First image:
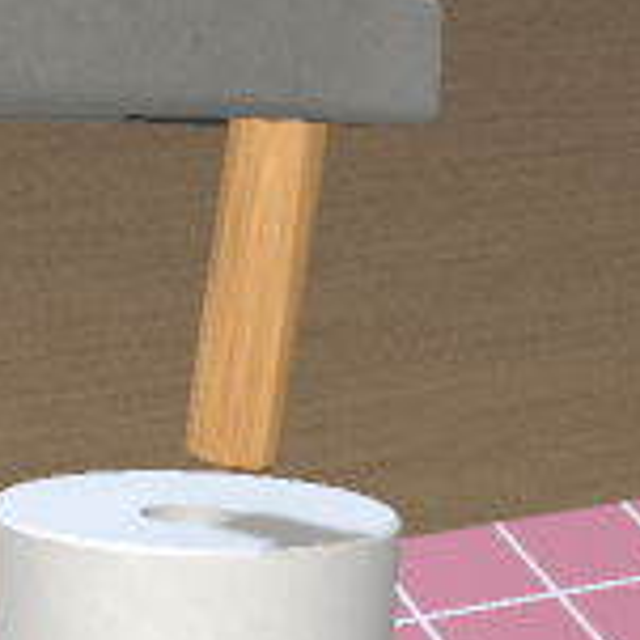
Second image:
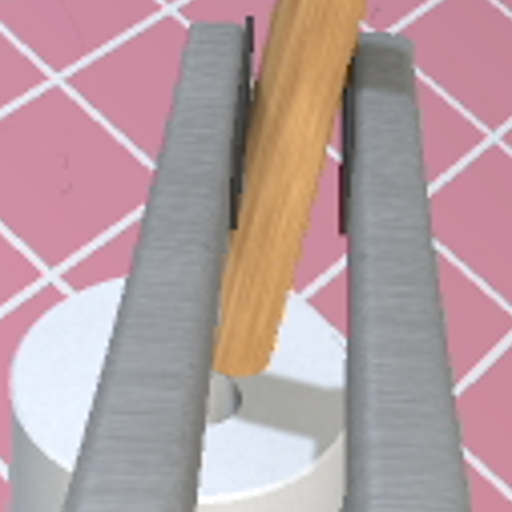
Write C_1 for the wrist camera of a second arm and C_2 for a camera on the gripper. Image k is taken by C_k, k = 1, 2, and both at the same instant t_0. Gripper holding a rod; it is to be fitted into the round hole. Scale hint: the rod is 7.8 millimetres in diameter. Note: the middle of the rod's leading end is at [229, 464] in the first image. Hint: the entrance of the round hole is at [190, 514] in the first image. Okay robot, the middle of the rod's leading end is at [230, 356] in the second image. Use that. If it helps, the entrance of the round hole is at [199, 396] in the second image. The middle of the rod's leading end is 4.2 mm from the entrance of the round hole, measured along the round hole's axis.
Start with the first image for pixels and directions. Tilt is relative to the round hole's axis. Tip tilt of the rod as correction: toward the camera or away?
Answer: As correction, the tip should be tilted 3° toward the camera.

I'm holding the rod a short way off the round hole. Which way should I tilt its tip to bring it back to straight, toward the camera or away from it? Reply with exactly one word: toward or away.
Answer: toward

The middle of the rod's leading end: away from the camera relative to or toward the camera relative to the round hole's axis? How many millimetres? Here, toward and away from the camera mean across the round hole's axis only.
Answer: toward, 0.1 mm

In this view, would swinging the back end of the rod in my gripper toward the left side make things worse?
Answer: No

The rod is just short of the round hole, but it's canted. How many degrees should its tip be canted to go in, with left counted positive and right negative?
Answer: -6°
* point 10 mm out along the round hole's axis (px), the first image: [195, 391]
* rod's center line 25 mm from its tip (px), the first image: [276, 143]
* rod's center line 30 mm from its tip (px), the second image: [294, 103]
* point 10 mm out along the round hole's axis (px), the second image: [207, 318]
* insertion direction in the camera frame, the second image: [-0.12, 0.84, 0.53]
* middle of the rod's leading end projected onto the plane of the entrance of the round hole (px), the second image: [227, 388]
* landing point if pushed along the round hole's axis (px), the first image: [227, 515]
